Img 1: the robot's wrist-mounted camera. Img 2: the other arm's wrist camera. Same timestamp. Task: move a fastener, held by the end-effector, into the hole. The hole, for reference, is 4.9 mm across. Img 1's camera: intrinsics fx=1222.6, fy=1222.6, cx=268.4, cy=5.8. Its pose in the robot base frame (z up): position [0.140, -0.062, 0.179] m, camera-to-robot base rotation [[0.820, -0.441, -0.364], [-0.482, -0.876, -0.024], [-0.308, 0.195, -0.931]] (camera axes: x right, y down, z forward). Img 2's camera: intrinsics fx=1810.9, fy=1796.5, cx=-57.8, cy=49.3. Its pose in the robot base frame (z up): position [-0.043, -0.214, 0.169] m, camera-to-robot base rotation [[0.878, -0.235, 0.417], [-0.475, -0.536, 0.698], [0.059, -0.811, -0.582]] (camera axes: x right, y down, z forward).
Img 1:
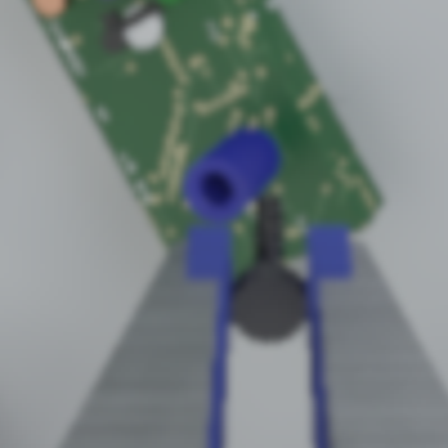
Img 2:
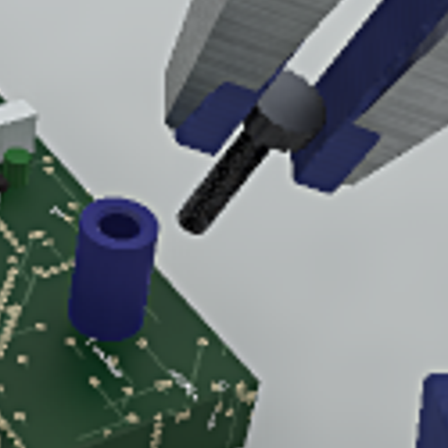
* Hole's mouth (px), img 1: (215, 190)
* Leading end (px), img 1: (269, 205)
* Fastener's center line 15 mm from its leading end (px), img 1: (269, 268)
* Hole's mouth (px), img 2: (119, 223)
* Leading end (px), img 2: (191, 221)
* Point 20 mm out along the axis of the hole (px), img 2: (140, 90)
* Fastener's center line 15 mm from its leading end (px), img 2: (250, 147)
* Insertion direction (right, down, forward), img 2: [-0.06, 0.81, 0.58]
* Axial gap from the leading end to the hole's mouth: 1.4 mm
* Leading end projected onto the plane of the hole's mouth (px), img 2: (189, 231)
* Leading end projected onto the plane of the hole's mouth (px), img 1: (272, 201)
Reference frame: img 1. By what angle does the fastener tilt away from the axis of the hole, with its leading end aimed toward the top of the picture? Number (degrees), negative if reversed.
10
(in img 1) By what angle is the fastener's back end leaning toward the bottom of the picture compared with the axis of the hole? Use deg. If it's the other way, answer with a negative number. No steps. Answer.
10
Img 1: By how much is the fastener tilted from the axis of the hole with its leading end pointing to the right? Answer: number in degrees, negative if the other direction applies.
-18
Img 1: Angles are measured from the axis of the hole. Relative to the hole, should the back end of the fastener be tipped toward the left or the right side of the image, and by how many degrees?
Toward the left side, 18 degrees
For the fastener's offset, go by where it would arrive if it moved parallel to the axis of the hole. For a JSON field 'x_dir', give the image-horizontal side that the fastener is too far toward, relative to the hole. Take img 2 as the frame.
right
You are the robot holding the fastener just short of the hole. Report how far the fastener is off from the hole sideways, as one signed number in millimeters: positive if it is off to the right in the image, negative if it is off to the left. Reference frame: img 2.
+8.3 mm
